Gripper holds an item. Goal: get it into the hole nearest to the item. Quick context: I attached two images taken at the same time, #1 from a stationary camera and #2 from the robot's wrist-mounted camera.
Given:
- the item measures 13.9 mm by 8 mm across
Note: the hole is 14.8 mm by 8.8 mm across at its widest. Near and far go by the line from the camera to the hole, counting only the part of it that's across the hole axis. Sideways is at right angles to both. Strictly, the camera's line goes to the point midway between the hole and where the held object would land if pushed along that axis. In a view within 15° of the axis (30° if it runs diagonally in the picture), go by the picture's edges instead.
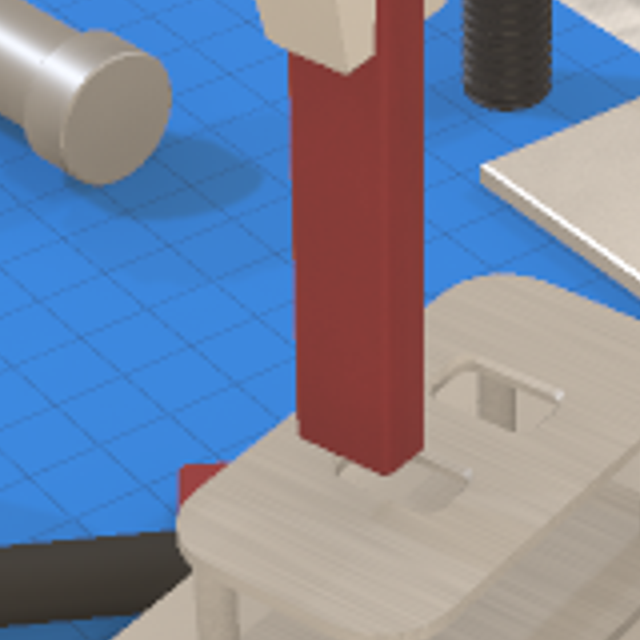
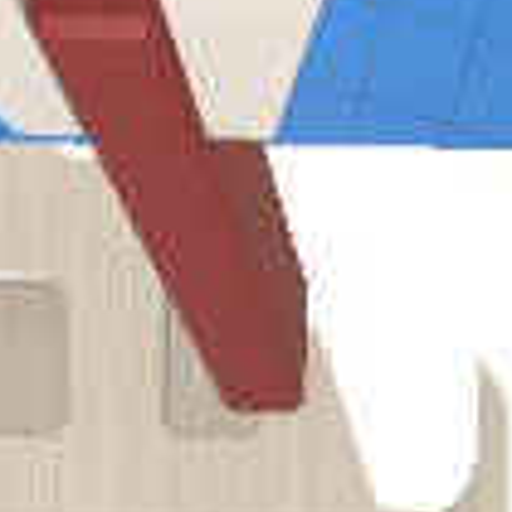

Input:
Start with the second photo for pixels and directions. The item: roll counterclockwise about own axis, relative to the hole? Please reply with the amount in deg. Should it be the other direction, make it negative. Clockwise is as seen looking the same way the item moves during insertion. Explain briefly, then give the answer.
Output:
Across its bottom, its midline runs from (232, 341) to (297, 342)
Matched to the hole, that would run from (232, 341) to (297, 341)
So it's rolled about 1° clockwise
=> -1

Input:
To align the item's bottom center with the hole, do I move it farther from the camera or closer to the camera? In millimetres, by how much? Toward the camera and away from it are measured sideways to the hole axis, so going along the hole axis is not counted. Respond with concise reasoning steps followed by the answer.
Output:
The second photo: bottom at (265, 341), hole at (210, 355)
The first photo: bottom at (360, 445), hole at (401, 471)
Let g be the gap along the axis, d the offset away from the second photo's camera, and s the offset to the right in the second photo
s ≈ 5.5 mm
In the second photo it looks -0.7 mm out along the axis: 0.34 g + 0.94 d - 0.04 s = -0.7
In the first photo it looks 3.1 mm out along the axis: 0.78 g - 0.18 d - 0.6 s = 3.1
Solving: g = 7.5 mm, d = -3.2 mm
=> farther, 3.2 mm
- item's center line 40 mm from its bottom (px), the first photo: (357, 151)
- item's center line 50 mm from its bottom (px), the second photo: (166, 97)
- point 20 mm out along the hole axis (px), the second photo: (178, 280)
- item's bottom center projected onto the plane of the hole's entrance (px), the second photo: (273, 366)
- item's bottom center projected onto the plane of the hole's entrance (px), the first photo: (362, 495)

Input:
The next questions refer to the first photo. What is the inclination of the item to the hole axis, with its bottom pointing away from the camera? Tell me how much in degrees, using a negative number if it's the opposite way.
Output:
-1

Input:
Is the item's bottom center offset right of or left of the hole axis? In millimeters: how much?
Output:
left, 4.7 mm

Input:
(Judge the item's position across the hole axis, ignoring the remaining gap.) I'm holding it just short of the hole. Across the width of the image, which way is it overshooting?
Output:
To the left.
